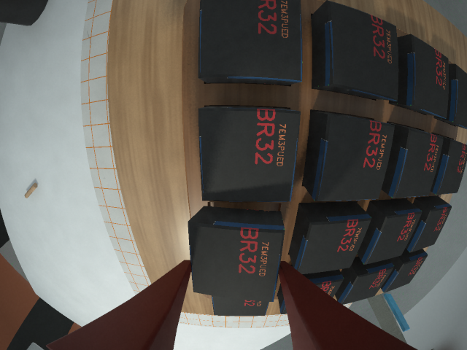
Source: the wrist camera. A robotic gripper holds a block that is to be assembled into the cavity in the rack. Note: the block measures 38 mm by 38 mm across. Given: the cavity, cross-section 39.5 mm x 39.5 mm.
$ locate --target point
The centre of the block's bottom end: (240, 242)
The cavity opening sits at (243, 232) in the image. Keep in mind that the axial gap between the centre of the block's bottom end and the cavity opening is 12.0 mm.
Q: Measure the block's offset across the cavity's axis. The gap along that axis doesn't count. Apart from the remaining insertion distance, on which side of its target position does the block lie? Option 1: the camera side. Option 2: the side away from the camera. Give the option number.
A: 1
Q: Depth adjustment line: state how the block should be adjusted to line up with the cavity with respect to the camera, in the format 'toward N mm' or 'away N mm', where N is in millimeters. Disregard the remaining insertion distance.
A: away 2.6 mm
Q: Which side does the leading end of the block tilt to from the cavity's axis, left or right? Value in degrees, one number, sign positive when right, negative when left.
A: 8
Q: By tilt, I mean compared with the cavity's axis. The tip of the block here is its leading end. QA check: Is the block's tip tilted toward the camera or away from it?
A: The tip is tilted 13° away from the camera.
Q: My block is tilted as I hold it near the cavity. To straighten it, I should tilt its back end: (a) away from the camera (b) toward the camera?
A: a
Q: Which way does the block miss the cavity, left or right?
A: left
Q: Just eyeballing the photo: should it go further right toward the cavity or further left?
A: It should go further right.
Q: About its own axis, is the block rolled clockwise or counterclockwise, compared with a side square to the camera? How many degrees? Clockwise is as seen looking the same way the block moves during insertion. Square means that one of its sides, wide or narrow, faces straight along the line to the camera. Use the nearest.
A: Counterclockwise, 11°
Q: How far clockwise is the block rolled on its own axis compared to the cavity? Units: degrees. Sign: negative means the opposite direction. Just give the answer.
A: 0
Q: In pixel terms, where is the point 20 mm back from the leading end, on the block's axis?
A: (234, 263)
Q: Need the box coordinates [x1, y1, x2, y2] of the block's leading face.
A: [206, 207, 278, 272]
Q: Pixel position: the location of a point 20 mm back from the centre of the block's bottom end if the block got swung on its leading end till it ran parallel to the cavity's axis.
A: (240, 271)
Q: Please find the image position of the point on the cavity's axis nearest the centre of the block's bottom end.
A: (243, 245)
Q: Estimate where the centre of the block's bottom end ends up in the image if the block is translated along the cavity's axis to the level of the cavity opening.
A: (240, 228)
